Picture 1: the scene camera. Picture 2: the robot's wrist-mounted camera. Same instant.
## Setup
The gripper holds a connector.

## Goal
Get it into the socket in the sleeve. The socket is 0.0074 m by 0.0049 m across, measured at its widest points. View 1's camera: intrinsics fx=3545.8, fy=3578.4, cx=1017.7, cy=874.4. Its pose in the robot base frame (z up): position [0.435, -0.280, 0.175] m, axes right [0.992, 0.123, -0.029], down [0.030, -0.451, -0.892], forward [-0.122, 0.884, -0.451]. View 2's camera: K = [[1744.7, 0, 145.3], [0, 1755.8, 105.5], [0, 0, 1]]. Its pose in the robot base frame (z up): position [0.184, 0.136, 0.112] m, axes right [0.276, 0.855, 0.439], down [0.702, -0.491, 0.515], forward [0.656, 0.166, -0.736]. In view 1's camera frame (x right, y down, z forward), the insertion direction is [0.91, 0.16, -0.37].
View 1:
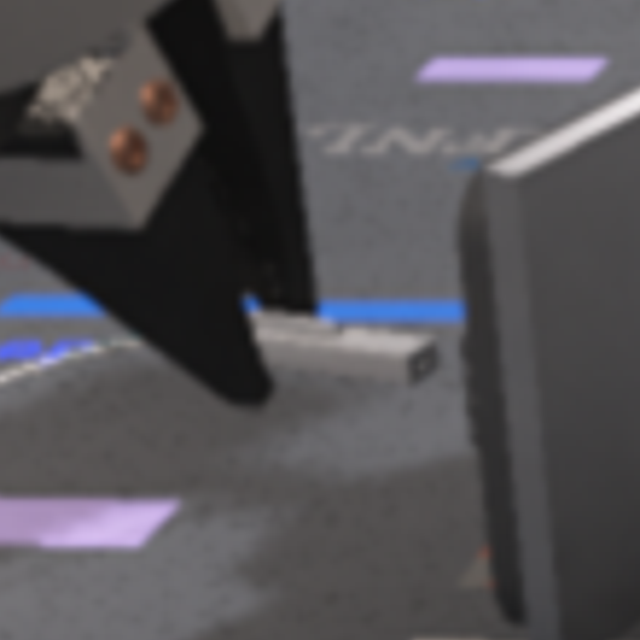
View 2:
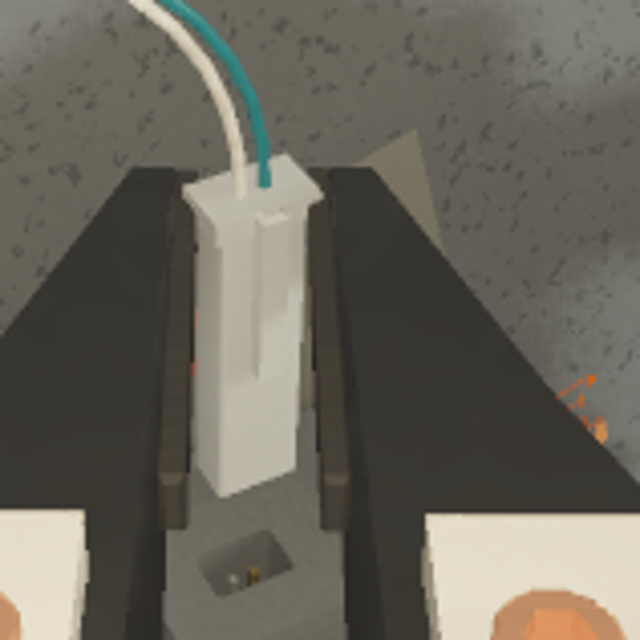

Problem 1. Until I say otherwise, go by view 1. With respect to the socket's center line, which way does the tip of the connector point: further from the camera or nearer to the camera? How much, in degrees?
0.0°

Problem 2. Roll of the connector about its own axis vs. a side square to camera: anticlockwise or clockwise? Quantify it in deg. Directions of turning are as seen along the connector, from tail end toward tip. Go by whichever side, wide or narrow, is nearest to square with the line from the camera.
Hard to tell from this view: somewhere between 64.0° clockwise and 16.0° clockwise. I'd look again from closer, or from another side.

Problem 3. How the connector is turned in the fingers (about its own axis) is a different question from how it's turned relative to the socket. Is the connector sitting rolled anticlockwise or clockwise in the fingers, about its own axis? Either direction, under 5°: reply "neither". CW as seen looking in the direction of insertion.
Anticlockwise
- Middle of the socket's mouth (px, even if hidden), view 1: (499,370)
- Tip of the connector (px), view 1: (425,362)
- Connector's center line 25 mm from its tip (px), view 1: (265,342)
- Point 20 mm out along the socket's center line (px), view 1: (369,354)
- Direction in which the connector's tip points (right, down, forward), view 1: [0.91, 0.16, -0.37]
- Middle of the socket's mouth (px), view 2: (243,562)
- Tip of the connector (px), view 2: (245,467)
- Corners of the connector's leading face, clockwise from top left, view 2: (193,463), (269,434), (296,471), (219,501)
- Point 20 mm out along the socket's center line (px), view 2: (248,391)
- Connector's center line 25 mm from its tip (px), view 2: (251,225)
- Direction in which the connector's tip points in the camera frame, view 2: [0.02, 0.81, 0.58]
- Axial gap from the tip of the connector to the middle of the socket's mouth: 11 mm
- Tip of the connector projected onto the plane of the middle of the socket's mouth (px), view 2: (242,561)
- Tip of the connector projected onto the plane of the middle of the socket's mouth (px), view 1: (499,372)
